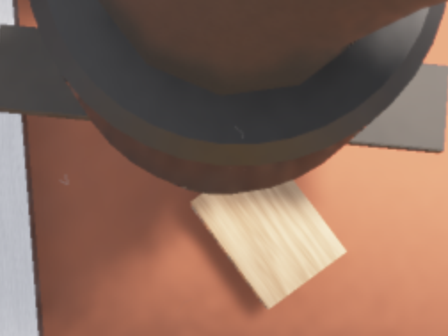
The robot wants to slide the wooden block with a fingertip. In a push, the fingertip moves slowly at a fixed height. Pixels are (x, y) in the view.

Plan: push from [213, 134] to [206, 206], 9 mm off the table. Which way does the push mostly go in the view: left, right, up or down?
down

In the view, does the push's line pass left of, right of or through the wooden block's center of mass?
Left of it

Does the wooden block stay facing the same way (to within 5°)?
No.
